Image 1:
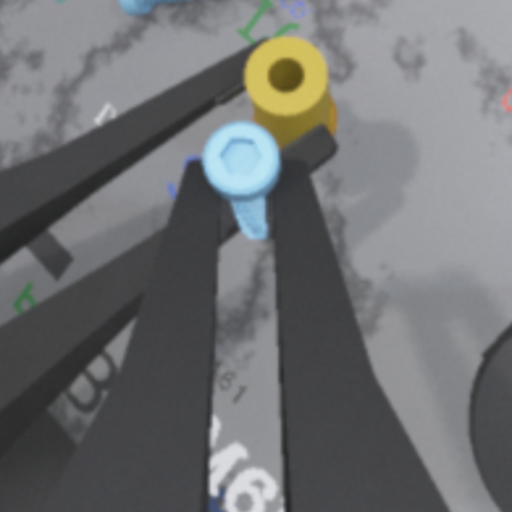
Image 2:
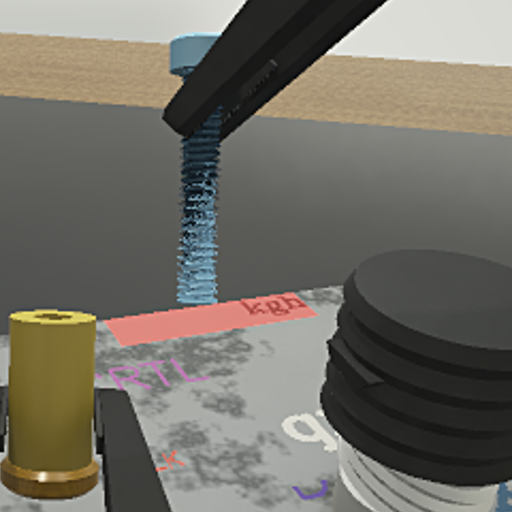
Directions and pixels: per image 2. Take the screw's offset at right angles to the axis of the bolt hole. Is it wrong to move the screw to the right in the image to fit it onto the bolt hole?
Yes
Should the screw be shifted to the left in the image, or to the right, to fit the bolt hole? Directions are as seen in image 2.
It should be shifted to the left.
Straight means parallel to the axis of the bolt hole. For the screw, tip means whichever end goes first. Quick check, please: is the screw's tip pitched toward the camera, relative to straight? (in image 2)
Yes
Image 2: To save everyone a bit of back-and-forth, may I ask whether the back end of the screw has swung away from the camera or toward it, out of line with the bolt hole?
Away
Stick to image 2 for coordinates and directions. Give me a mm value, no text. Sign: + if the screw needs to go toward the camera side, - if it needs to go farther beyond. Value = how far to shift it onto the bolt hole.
-18.9
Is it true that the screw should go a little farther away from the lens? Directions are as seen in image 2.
Yes
